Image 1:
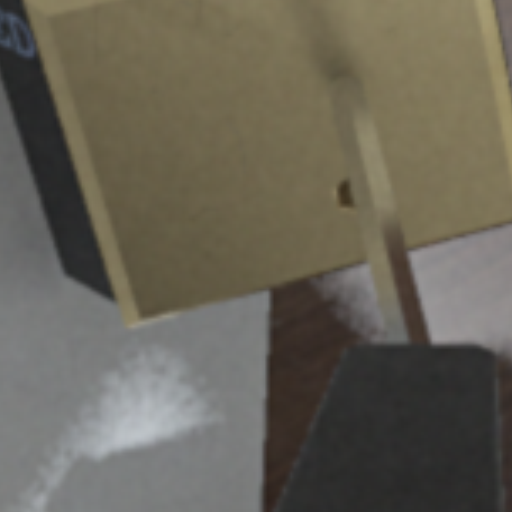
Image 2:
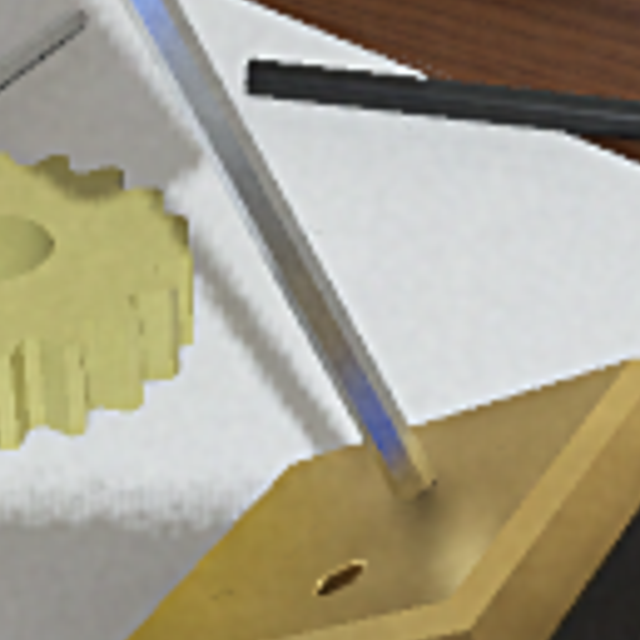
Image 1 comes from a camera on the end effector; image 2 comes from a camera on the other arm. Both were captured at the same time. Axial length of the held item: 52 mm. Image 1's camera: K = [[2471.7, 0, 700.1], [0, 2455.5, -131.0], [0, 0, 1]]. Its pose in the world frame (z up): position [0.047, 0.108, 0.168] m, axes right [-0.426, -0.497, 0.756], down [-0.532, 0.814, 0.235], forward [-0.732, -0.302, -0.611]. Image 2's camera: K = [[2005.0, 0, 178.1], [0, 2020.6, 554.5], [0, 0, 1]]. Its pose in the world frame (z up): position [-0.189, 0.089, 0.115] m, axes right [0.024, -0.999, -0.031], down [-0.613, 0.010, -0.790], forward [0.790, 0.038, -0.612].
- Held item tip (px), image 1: [346, 90]
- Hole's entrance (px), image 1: [357, 193]
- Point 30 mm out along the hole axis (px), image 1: [428, 445]
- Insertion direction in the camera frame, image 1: [-0.27, -0.44, 0.85]
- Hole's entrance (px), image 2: [339, 577]
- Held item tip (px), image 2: [417, 490]
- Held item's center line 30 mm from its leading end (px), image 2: [185, 66]
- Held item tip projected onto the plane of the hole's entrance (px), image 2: [419, 493]
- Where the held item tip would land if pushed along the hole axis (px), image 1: [345, 88]
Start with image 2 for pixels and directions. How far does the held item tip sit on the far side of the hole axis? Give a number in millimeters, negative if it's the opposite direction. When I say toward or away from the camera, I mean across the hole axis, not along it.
+7
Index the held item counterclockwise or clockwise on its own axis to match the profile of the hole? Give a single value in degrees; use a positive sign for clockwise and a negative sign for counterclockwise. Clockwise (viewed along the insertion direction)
+2.2
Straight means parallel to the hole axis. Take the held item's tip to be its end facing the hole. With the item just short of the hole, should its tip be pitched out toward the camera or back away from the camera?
Back away from the camera
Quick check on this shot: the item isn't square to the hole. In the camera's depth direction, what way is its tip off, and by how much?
Toward the camera, 2.4°
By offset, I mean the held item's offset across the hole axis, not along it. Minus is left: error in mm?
7 mm
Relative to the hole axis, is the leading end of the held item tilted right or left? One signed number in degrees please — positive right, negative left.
-0.6
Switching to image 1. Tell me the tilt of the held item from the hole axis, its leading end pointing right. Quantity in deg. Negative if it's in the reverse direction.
+1.0
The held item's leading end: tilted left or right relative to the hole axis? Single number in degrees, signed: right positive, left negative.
+1.0
